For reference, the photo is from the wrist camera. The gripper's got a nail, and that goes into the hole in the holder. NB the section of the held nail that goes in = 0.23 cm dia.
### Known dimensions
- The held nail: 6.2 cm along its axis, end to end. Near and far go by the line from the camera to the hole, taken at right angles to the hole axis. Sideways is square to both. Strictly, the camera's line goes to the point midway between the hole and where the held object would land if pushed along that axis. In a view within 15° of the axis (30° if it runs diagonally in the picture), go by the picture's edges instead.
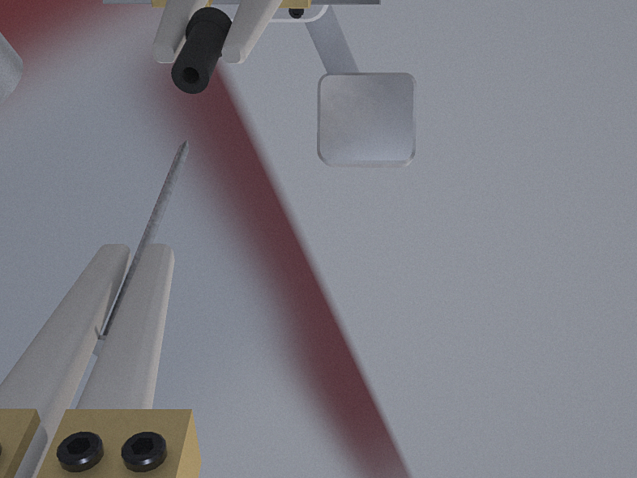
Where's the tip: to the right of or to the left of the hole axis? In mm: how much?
5.0 mm right
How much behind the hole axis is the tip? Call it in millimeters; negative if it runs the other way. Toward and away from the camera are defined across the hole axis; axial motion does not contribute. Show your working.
Tip at (187, 140), hole at (190, 76)
Gap along the axis ≈ 10.4 mm
Pushed straight in, it lands at (195, 119)
Its miss has a component of 36.0 px away from the viewer
Scale that way ≈ 3.77 px/mm
Offset = 36.0 / 3.77 = 9.5 mm
=> 9.5
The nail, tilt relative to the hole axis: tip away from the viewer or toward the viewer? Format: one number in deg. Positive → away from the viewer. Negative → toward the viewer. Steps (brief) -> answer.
If it were straight, the nail would be seen about 32° from end-on
It's seen about 37° from end-on
Its back end leans 37 - 32 = 5° away from the viewer, so its tip points toward the viewer
=> -5
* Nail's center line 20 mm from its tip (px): (165, 194)
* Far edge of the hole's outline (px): (187, 83)
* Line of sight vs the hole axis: 28 deg
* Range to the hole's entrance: 17.6 cm
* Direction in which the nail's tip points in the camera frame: [0.08, -0.71, 0.70]
